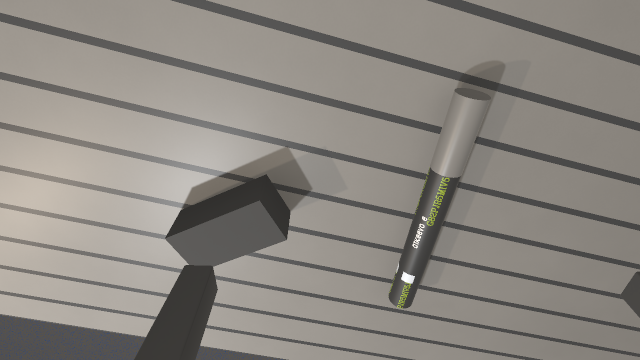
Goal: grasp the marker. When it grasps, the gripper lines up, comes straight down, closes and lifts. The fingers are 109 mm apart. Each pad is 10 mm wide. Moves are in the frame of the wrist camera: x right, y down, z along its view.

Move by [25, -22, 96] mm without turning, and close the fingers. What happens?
It's held firmly, and lifts cleanly.

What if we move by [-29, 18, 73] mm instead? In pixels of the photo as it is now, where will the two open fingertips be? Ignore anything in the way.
[199, 274] and [432, 277]
